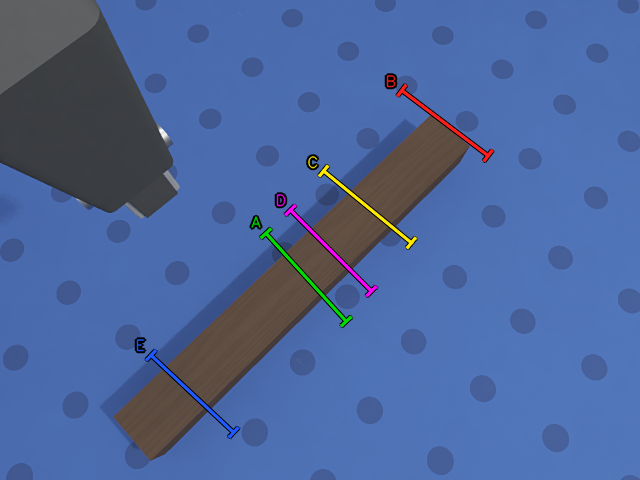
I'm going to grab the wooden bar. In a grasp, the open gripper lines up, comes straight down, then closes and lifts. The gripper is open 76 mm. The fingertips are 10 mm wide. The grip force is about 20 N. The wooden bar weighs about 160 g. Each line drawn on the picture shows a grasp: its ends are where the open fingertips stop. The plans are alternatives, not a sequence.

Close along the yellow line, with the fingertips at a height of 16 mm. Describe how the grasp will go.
It's held firmly, and lifts cleanly.

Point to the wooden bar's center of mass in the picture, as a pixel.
(303, 277)

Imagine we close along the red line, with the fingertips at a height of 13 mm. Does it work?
No
